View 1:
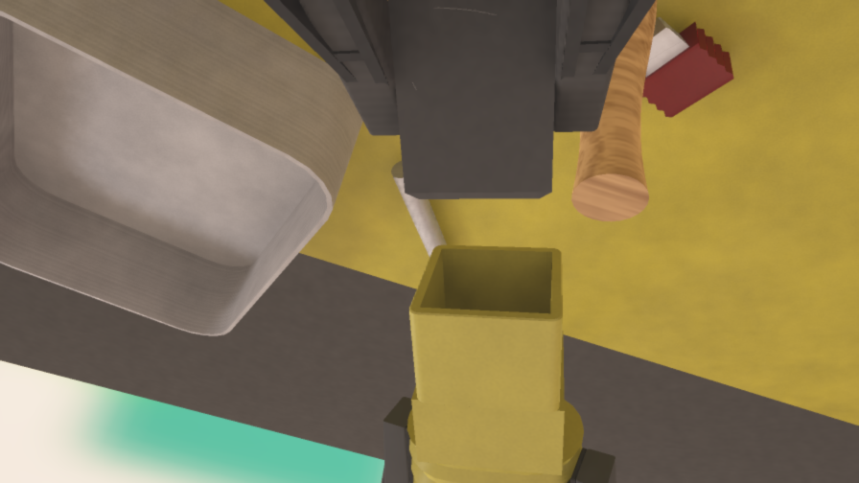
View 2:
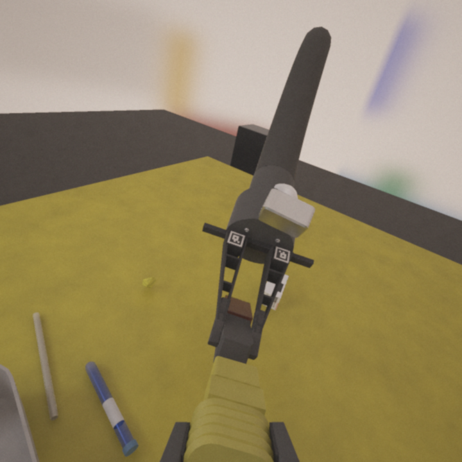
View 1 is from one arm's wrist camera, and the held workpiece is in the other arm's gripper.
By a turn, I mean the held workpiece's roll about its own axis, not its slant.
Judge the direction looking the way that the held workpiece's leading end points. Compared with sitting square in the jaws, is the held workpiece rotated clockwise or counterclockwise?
clockwise
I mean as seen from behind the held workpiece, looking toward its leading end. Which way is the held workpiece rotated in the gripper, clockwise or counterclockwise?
clockwise
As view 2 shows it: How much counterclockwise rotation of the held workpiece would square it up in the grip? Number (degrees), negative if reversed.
16
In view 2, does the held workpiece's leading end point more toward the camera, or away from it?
away
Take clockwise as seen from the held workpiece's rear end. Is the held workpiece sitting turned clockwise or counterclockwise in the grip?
clockwise
